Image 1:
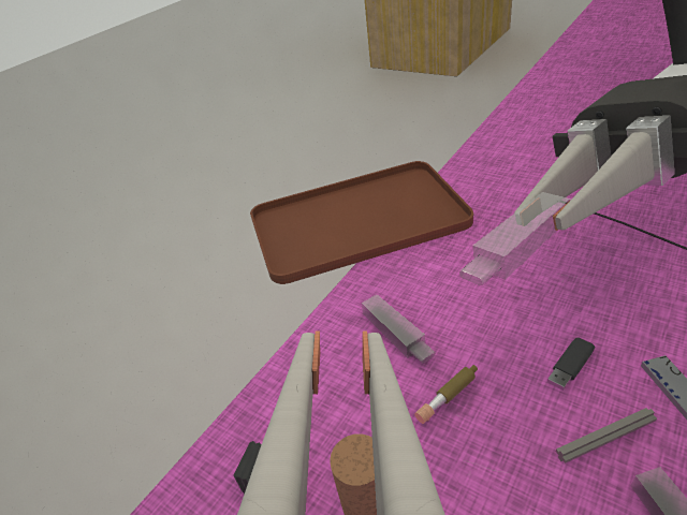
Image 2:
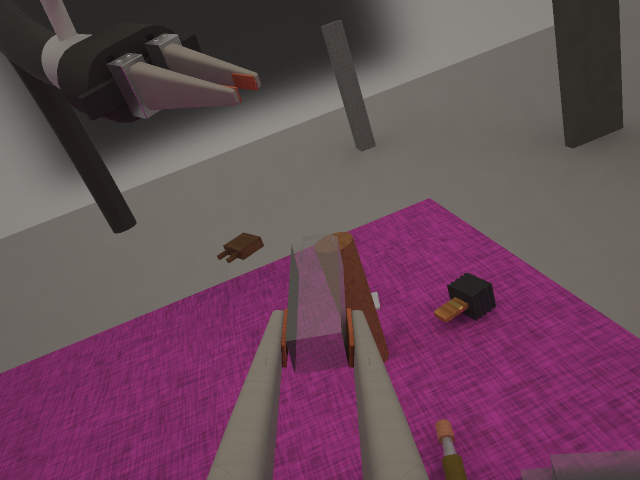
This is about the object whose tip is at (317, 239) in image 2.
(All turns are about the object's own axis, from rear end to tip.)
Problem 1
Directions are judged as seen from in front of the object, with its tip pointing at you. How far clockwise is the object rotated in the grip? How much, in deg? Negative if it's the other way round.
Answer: 11.2

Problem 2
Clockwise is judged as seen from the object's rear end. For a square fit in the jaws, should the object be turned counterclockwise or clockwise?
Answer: clockwise
